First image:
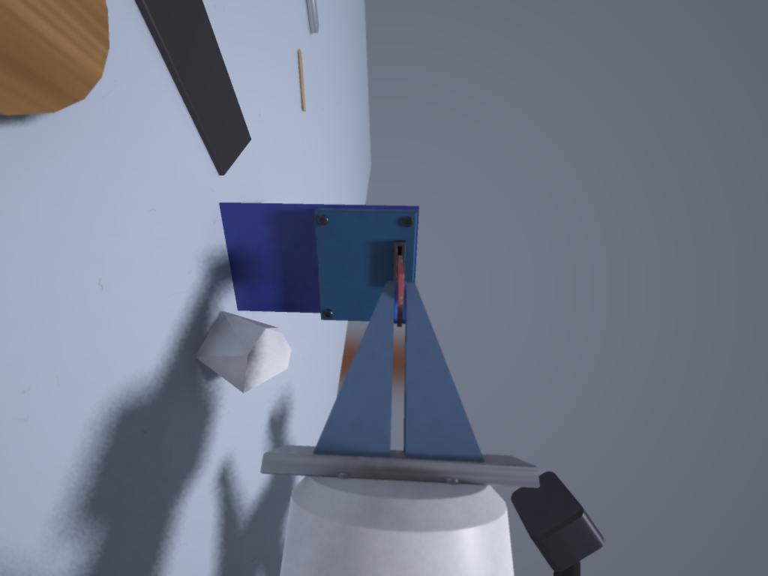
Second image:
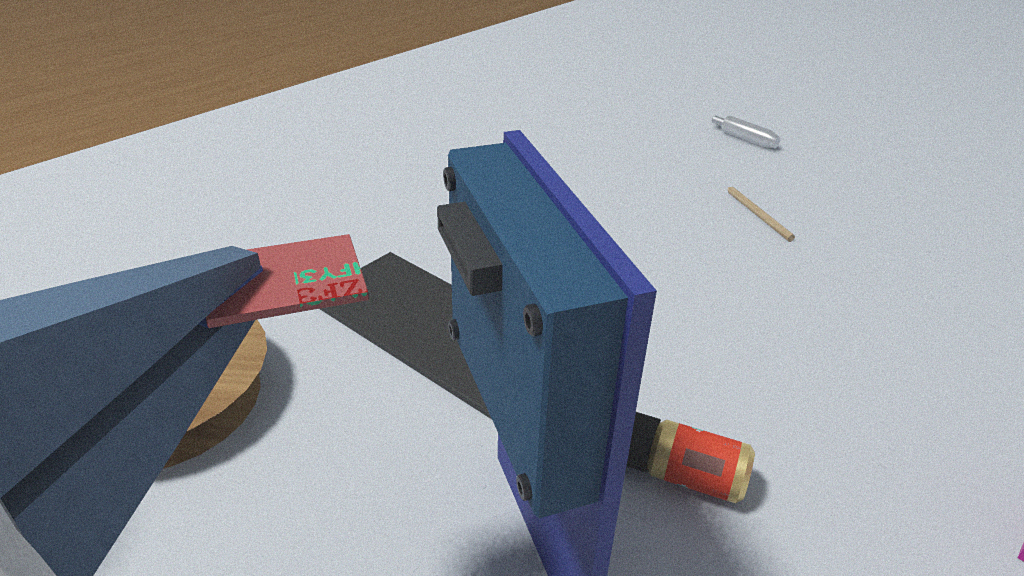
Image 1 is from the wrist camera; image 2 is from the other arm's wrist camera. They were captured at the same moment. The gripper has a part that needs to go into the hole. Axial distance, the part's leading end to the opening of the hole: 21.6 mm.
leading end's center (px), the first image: (399, 277)
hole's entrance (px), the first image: (399, 266)
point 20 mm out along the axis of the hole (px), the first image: (399, 276)
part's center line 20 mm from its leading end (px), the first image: (400, 291)
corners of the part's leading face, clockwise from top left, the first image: (397, 255), (402, 255), (400, 299), (396, 299)
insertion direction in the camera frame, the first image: [0.04, -0.34, 0.94]
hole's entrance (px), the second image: (452, 248)
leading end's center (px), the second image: (359, 265)
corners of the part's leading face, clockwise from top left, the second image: (349, 233), (368, 291), (369, 299), (350, 241)
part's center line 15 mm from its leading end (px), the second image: (289, 276)
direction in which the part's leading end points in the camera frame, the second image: [0.94, -0.17, 0.28]
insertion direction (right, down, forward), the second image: [0.94, -0.18, 0.28]
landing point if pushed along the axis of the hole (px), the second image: (452, 249)
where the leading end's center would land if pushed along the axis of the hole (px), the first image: (398, 266)
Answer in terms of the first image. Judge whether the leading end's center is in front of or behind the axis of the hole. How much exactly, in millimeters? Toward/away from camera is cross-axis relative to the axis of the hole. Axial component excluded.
0.1 mm behind
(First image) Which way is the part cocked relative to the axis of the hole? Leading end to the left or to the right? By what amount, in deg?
0.3 degrees left
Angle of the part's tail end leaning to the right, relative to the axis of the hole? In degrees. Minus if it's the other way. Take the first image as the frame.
0.3
